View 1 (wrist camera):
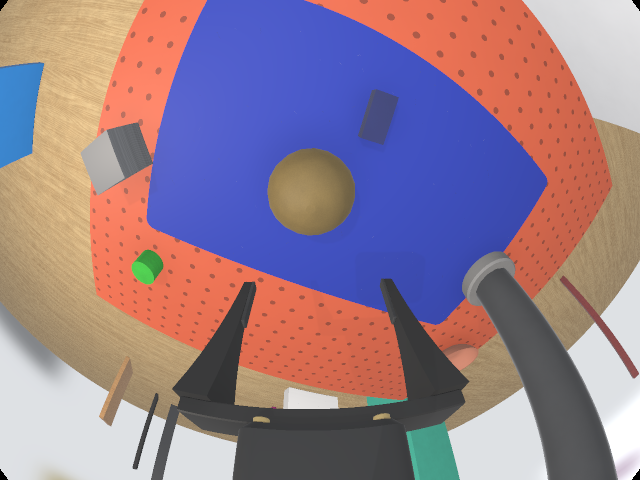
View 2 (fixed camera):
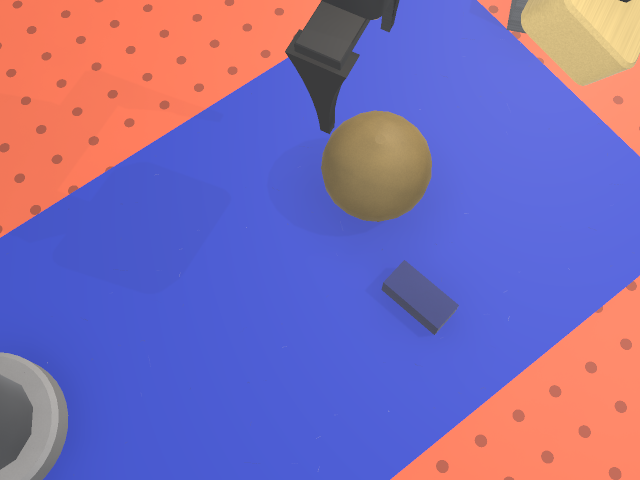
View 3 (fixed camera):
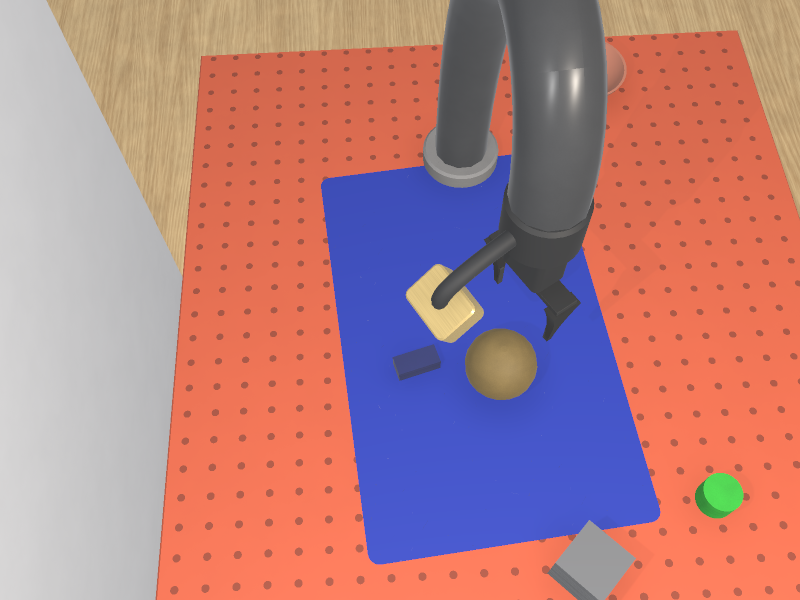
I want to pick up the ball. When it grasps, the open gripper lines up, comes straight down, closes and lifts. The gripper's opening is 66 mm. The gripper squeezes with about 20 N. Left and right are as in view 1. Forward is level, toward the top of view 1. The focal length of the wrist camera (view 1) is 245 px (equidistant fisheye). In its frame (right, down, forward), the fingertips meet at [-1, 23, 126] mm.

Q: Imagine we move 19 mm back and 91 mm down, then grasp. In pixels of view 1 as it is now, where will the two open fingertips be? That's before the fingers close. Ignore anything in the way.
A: [279, 232] and [353, 231]

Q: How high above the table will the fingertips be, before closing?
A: 42 mm

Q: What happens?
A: A finger catches its edge, and pushes it aside.
